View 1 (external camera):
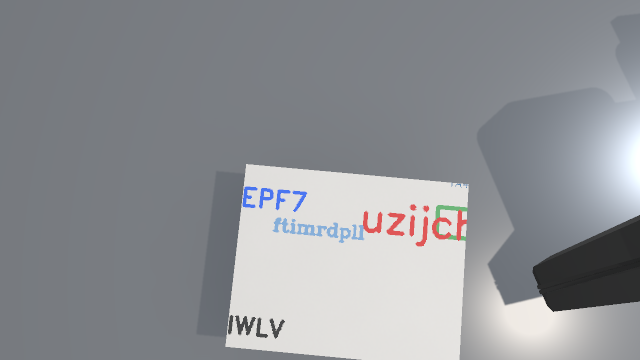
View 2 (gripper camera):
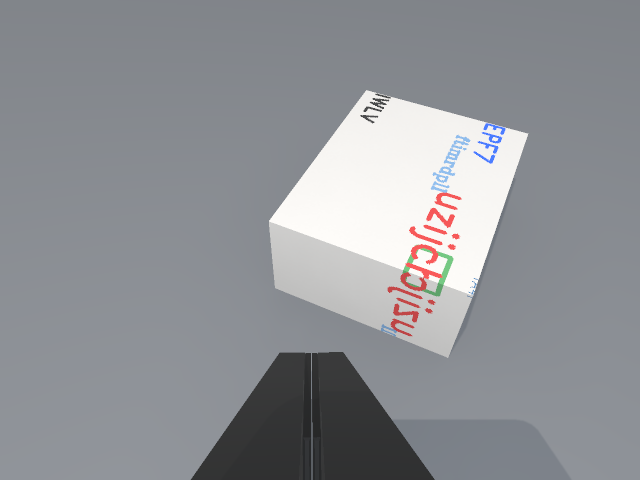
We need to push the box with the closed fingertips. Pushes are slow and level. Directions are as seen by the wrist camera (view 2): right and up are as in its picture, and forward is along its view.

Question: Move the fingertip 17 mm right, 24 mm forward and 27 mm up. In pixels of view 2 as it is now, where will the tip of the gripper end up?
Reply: (375, 261)

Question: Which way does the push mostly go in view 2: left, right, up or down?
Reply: up

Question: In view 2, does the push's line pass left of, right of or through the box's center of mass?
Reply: Through it

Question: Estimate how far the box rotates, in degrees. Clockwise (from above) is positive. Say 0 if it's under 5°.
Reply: 0
